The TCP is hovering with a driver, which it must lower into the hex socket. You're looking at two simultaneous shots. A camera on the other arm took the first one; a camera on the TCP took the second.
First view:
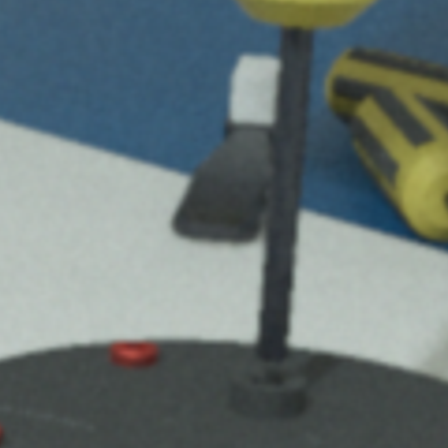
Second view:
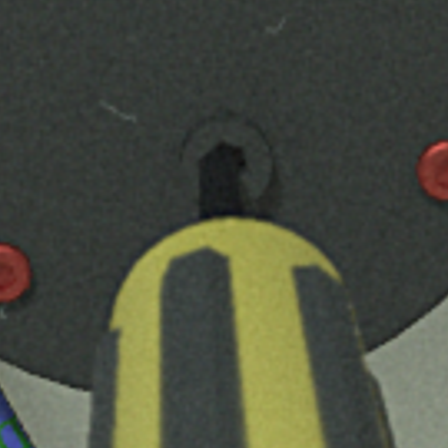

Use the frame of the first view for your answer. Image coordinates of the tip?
[271, 358]
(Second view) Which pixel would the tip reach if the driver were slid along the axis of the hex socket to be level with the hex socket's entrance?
[216, 157]
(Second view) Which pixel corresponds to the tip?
[217, 165]
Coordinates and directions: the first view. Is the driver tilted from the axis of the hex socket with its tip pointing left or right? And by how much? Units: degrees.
0°
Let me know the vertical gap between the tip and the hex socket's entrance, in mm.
2.5 mm
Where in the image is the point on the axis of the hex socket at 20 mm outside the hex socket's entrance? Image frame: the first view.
[282, 190]
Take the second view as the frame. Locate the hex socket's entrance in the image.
[226, 165]
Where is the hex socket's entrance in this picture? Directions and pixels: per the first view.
[268, 379]
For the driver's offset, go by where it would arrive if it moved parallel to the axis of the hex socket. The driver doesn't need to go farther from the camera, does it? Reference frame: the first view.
Yes, it does.
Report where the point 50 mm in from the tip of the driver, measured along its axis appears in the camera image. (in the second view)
[239, 408]
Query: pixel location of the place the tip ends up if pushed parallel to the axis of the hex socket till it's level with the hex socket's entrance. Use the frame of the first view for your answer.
[269, 382]
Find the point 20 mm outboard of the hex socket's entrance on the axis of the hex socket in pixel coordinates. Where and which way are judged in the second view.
[234, 240]
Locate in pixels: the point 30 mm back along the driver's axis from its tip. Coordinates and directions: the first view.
[294, 71]
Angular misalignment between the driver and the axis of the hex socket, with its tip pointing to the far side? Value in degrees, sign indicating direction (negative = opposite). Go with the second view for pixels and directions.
0
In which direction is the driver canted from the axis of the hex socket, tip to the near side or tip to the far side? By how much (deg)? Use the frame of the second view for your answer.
0°
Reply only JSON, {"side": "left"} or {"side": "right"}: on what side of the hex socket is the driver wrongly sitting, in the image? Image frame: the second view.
{"side": "left"}
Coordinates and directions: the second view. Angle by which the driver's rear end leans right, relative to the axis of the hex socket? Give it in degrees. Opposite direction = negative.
0
